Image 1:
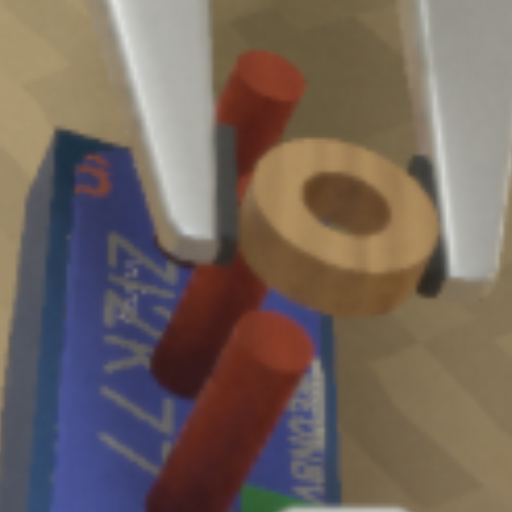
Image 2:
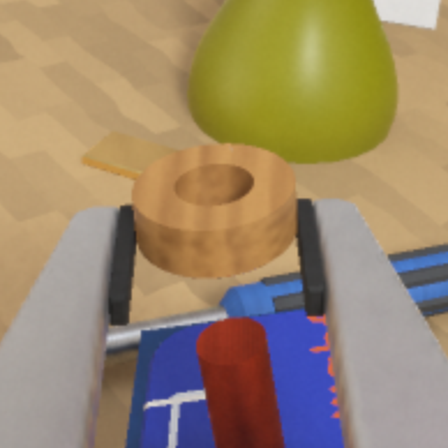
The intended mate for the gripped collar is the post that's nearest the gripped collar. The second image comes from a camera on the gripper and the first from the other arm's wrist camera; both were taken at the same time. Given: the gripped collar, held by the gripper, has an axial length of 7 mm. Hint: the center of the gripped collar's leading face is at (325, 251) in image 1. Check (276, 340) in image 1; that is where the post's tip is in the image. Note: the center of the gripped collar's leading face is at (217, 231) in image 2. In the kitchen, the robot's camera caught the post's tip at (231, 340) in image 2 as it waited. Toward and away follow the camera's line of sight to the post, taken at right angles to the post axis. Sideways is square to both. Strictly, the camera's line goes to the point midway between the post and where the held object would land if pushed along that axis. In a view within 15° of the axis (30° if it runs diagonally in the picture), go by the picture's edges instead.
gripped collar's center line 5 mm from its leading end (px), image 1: (340, 217)
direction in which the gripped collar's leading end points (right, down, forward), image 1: [-0.21, 0.73, 0.65]
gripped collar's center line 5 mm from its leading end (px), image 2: (215, 197)
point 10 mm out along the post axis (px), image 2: (219, 278)
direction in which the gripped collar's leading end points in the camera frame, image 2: [0.02, 0.93, 0.38]
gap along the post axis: 15.8 mm
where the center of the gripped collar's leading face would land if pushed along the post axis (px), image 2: (235, 329)
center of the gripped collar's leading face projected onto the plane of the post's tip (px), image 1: (271, 351)
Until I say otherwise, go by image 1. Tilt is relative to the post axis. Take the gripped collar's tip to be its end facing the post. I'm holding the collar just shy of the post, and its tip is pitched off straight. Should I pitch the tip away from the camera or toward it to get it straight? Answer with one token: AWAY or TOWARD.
TOWARD
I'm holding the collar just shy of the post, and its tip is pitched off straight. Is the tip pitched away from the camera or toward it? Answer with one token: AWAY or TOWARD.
AWAY
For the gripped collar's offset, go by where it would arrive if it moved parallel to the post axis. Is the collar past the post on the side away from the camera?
No
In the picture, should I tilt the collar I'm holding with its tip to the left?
Yes
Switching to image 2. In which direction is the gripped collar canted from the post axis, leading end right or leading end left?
left
